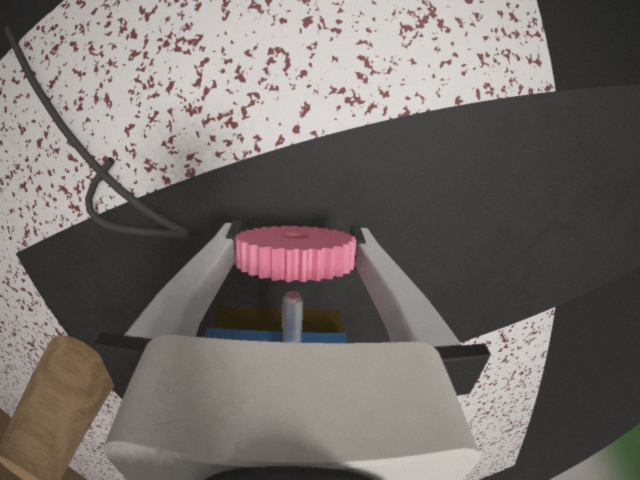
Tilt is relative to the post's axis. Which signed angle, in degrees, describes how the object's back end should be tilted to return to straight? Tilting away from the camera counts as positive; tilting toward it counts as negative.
-15°
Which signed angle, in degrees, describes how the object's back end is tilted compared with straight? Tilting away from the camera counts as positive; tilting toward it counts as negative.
+15°
